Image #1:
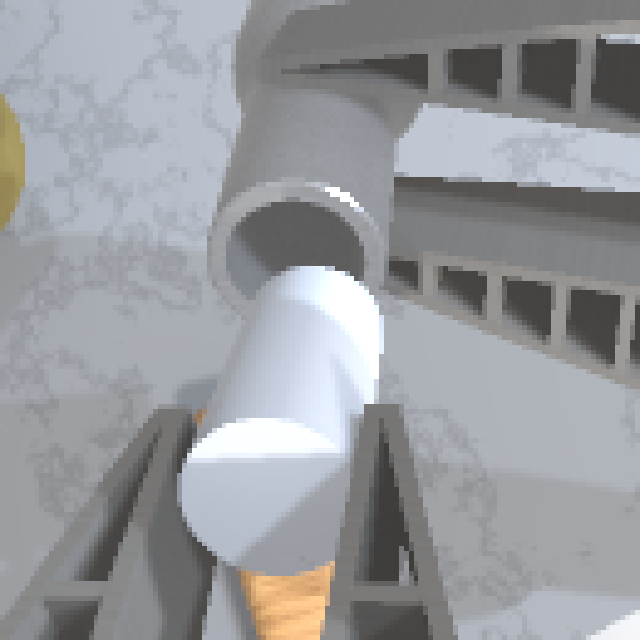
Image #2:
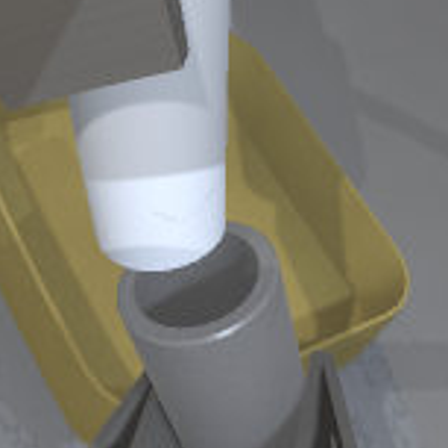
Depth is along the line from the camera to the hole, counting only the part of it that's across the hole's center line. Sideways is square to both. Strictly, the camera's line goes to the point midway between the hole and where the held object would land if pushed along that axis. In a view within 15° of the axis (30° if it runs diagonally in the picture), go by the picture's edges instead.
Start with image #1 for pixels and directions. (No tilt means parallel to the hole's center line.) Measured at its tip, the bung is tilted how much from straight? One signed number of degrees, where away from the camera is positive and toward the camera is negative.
+9°
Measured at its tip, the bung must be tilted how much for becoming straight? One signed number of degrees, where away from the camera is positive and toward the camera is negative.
-9°
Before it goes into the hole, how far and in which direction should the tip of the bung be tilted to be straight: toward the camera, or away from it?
9° toward the camera
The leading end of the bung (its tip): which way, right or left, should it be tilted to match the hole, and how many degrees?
Left, 3°
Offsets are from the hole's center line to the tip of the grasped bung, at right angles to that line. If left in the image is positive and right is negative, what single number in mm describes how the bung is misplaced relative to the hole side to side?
-3.2 mm
